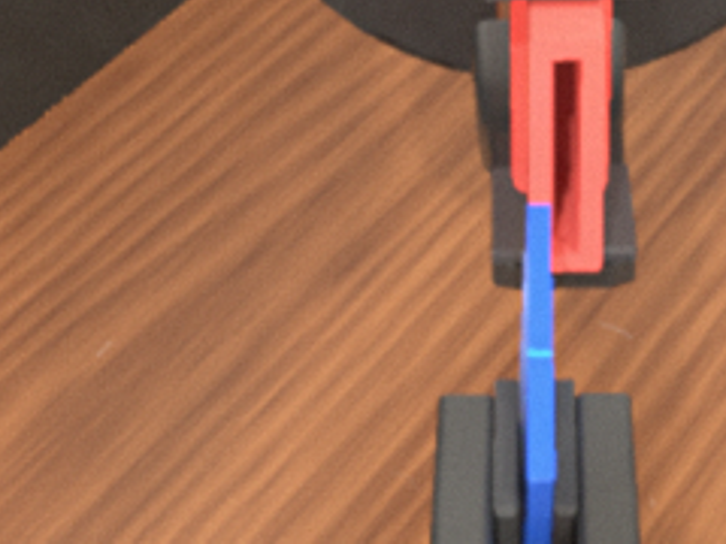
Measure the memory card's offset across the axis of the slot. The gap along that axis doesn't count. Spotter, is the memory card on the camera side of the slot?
No
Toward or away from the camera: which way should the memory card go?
Toward the camera
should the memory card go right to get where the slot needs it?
yes
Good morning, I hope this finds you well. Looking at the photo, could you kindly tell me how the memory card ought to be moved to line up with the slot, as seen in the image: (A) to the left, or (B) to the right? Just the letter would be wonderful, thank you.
B
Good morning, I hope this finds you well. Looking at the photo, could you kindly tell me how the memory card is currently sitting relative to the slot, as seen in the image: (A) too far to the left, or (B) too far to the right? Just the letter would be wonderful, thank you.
A
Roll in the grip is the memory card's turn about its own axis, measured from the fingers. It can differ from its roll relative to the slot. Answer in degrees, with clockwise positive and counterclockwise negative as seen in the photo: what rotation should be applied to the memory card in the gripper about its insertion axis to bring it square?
-3°
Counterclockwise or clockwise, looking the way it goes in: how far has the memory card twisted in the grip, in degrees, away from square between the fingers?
clockwise, 3 degrees
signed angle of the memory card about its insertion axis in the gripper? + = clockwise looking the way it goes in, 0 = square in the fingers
+3°
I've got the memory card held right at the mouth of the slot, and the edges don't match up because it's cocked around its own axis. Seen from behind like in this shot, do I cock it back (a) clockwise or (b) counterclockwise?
b
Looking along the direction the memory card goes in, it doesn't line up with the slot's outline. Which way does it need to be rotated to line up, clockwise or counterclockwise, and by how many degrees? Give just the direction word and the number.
counterclockwise 3
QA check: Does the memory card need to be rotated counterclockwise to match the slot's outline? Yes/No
Yes
